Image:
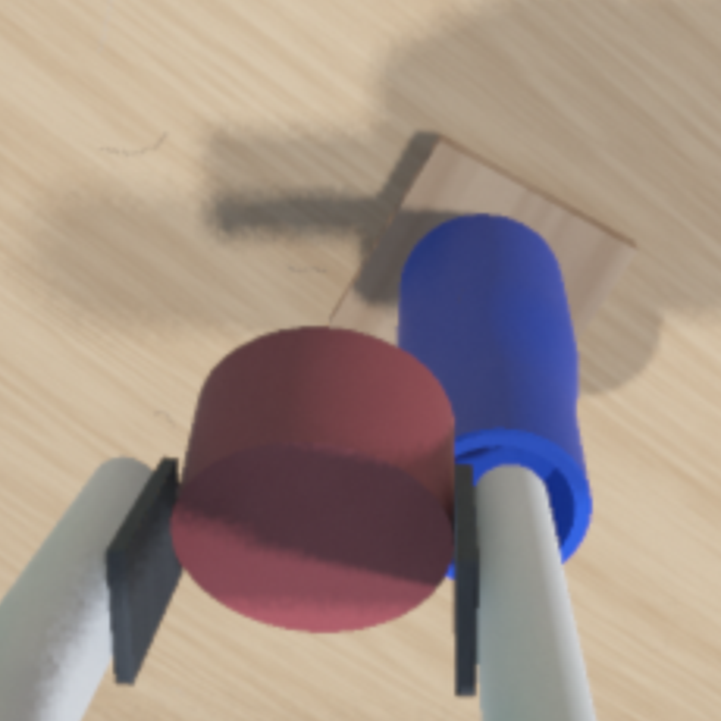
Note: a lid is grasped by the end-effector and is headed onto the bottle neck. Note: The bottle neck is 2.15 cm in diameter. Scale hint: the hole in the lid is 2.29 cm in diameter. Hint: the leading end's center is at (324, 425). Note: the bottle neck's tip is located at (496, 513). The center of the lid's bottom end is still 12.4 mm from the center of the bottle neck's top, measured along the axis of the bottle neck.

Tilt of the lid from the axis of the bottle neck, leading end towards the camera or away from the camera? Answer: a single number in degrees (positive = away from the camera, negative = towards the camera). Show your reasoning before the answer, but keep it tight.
Leading end at (324, 425)
10 mm back along its center line: (316, 498)
If it were straight, that would be at (316, 478)
The difference has a component of 21.3 px away from the camera
At about 9.19 px/mm, that's 21.3 / 9.19 = 2.3 mm
Its tail end leans asin(2.3 / 10) = 13° that way, so its leading end points towards the camera
=> -13
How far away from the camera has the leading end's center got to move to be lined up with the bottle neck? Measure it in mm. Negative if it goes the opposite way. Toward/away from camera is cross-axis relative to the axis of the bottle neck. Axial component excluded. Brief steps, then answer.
Leading end at (324, 425), bottle neck at (496, 513)
Gap along the axis ≈ 12.4 mm
Pushed straight on, it lands at (333, 368)
Its miss has a component of 140.1 px towards the camera
Scale that way ≈ 7.95 px/mm
Offset = 140.1 / 7.95 = 17.6 mm
=> 17.6
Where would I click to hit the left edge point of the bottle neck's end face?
(404, 511)
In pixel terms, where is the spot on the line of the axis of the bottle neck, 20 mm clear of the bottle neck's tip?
(503, 621)
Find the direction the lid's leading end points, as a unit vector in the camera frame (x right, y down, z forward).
[0.03, -0.54, 0.84]
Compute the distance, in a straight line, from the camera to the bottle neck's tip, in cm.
15.5 cm
